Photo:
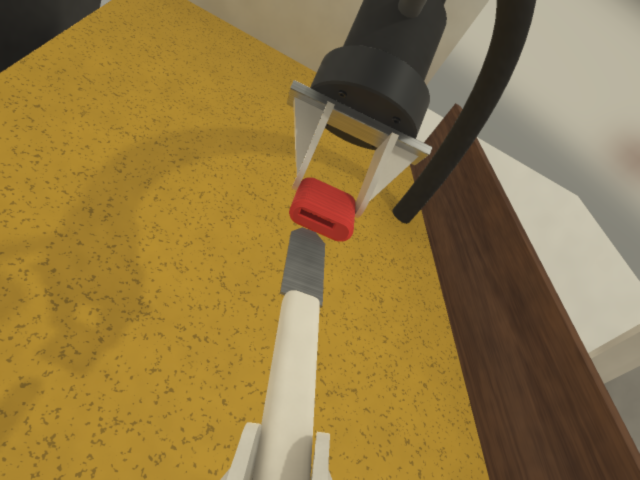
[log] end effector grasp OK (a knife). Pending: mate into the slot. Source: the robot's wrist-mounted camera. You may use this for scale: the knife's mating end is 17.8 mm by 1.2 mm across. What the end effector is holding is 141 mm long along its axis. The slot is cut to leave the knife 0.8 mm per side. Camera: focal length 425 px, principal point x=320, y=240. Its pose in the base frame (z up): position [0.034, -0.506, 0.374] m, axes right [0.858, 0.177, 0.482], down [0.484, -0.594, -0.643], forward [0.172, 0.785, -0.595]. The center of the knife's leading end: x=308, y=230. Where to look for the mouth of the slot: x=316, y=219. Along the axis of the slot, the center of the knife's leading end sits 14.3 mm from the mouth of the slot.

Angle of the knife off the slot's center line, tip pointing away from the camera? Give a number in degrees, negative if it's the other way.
-1
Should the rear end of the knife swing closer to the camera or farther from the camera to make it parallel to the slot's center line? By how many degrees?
1° closer
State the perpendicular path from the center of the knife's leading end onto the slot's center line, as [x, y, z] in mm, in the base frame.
[2.6, 0.1, 0.3]
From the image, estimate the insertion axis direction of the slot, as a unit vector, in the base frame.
[0.00, 0.99, -0.14]
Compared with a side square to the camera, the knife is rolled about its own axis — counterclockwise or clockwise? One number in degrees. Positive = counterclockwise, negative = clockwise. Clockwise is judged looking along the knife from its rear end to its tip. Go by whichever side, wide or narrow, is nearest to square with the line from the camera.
-17
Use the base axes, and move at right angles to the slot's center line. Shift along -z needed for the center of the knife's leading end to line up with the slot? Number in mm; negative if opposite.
-0.3
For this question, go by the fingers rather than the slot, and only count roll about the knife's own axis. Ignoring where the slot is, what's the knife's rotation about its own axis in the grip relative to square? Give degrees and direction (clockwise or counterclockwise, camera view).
18° clockwise
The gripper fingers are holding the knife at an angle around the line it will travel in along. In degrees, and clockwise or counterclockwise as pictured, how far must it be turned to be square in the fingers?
18 degrees, counterclockwise
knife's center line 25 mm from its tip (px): x=305, y=258
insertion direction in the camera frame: [0.11, -0.49, 0.86]
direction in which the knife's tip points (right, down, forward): [0.03, -0.53, 0.85]
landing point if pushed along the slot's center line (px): x=312, y=217
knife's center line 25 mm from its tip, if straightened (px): x=301, y=256
